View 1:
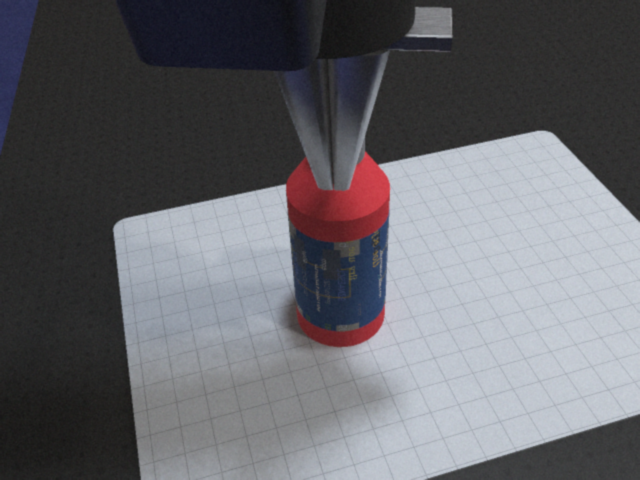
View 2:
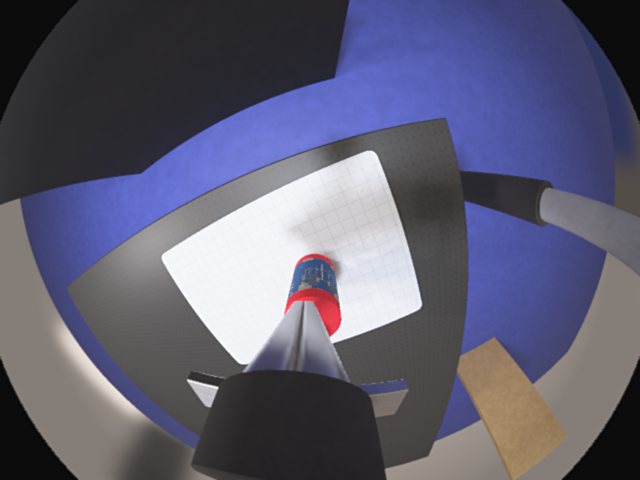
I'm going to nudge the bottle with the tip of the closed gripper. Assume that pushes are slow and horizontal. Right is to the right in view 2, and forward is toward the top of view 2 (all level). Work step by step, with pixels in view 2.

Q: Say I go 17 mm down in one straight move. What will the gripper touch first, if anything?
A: Path of the gripper's tip: (304, 303) to (305, 290)
Height above the table: 137 mm to 120 mm
Nothing is in the way.
Answer: Nothing
